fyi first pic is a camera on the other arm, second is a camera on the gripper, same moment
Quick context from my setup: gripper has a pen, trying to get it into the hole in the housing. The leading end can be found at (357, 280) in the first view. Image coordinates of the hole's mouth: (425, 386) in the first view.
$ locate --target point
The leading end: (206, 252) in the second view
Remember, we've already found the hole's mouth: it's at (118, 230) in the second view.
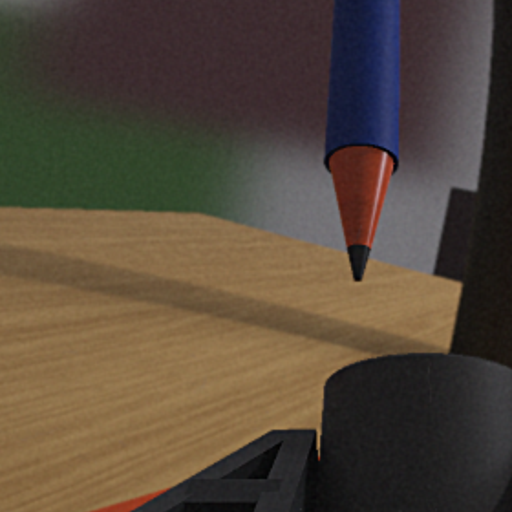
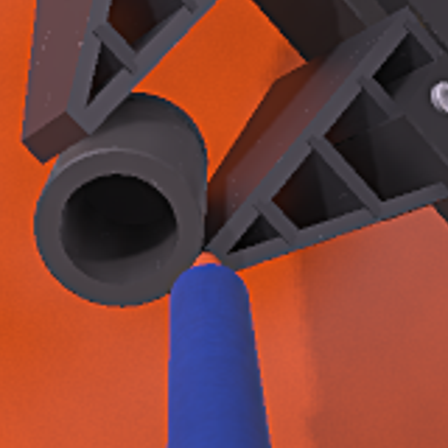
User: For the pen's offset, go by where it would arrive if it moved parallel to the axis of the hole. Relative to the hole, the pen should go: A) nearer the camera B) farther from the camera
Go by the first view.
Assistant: B
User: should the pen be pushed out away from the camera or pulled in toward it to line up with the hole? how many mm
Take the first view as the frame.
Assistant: pushed out away from the camera, 9.0 mm
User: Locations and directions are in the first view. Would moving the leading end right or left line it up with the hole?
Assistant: right
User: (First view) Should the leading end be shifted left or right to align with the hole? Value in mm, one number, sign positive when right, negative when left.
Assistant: 7.9
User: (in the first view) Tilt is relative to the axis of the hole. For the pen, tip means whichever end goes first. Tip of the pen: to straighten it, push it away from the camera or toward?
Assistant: Toward
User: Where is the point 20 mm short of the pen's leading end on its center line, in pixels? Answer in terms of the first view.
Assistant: (362, 130)
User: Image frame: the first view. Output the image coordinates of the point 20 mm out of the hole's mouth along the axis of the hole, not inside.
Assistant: (425, 233)
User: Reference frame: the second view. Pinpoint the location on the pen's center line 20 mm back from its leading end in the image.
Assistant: (210, 318)
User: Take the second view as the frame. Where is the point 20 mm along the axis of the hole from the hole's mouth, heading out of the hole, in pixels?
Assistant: (102, 291)
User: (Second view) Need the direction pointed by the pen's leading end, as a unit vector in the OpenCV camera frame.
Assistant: [-0.02, -0.29, 0.96]
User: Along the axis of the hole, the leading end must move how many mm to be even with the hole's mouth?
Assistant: 8.9 mm
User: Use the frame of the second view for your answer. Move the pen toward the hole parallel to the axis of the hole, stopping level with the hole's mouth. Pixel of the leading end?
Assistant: (207, 226)
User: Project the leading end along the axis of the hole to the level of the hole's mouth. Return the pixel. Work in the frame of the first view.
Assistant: (353, 358)
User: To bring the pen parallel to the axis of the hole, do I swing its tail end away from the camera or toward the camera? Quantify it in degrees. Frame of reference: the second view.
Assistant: away, 1 degree
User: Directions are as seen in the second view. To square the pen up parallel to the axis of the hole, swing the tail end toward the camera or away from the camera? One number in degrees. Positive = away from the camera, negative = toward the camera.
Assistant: 1
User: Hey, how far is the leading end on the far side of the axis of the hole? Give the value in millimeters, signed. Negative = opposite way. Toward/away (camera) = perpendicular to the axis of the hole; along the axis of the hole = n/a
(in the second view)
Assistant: -2.4
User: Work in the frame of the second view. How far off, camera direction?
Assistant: 2.4 mm too close to the camera.
